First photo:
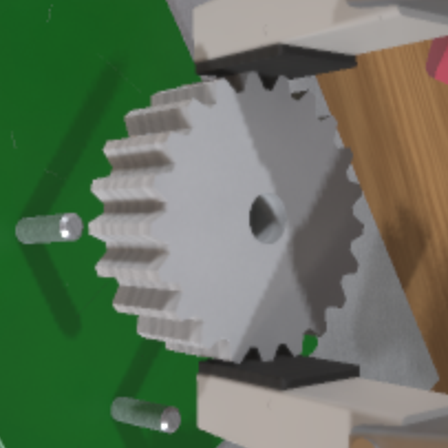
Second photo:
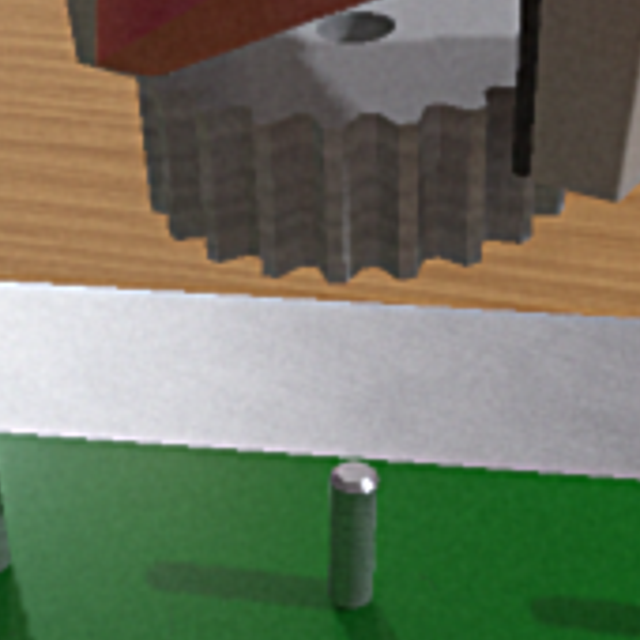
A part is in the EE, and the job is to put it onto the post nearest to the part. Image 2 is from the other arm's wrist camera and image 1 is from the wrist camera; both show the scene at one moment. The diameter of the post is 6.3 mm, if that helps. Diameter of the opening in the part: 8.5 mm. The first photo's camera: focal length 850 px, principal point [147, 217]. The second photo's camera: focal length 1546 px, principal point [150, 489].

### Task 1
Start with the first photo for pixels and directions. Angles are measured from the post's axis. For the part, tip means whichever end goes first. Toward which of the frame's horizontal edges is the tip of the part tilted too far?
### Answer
Toward the top edge

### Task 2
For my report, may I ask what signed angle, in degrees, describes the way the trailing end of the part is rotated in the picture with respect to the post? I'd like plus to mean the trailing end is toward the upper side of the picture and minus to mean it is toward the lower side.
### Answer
-3°

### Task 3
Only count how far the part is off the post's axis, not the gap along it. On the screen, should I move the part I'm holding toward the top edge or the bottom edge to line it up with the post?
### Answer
top

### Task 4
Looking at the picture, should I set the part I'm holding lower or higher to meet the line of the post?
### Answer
higher
